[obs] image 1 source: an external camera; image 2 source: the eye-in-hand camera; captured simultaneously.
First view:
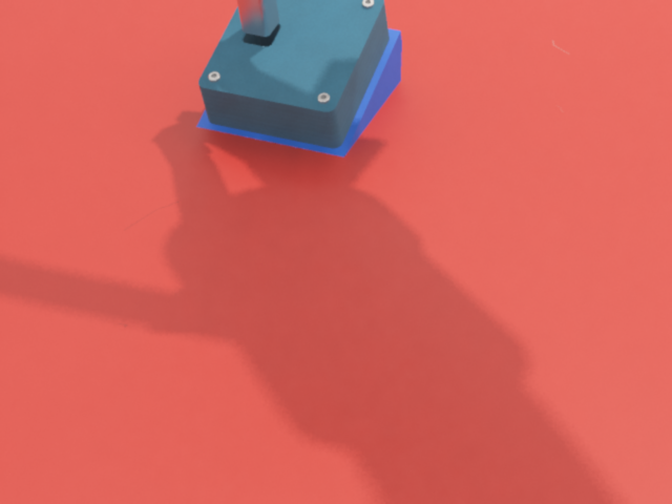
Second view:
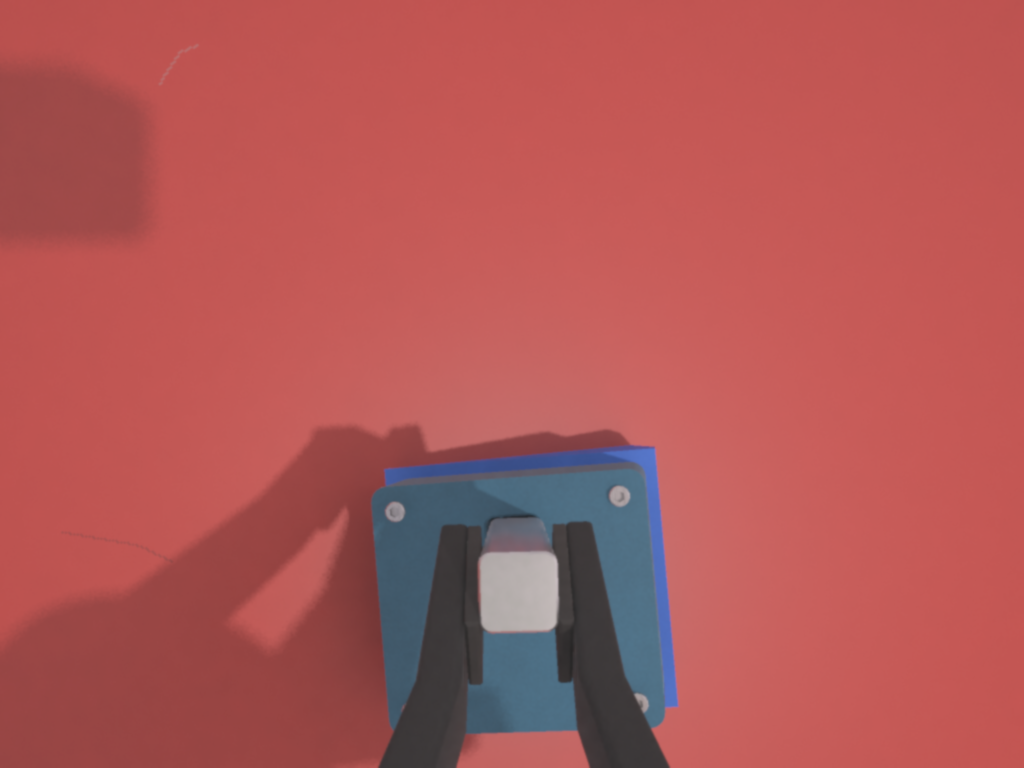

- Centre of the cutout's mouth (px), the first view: (261, 32)
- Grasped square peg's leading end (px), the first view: (261, 26)
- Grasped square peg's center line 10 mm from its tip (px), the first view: (257, 4)
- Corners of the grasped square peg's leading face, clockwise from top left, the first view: (254, 15), (281, 20), (268, 38), (240, 32)
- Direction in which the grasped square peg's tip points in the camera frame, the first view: [0.10, 0.71, 0.70]
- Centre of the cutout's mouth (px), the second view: (514, 543)
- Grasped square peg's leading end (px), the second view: (517, 545)
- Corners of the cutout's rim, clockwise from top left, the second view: (485, 518), (538, 514), (543, 569), (489, 572)
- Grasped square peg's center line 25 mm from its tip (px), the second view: (517, 559)
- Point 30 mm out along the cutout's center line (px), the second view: (489, 570)
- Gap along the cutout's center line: 2.4 mm
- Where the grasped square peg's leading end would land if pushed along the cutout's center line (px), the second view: (518, 543)
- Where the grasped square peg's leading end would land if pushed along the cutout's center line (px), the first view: (262, 30)
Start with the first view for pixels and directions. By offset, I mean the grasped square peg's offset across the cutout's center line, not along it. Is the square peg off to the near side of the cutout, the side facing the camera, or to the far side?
far
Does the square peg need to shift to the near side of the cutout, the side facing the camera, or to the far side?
near
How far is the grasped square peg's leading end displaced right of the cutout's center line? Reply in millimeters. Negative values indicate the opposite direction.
0.5
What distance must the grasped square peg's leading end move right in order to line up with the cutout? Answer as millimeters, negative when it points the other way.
-0.5
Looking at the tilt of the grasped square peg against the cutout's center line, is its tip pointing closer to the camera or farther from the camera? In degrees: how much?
9 degrees closer
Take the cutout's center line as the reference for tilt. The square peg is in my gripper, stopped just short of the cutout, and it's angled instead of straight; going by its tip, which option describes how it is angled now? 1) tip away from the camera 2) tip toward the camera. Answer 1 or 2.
2
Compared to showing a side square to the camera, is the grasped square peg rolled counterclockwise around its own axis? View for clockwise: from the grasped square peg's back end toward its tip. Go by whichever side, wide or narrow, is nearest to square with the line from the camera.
No
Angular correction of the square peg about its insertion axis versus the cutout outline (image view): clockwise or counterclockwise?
counterclockwise
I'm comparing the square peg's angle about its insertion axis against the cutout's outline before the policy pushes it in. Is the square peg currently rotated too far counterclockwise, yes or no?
No.
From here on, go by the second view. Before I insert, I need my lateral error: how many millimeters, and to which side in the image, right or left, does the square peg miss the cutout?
1.0 mm, right
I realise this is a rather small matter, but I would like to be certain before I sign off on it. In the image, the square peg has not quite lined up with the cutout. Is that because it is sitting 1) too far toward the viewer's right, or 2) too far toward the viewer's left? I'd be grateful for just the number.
1
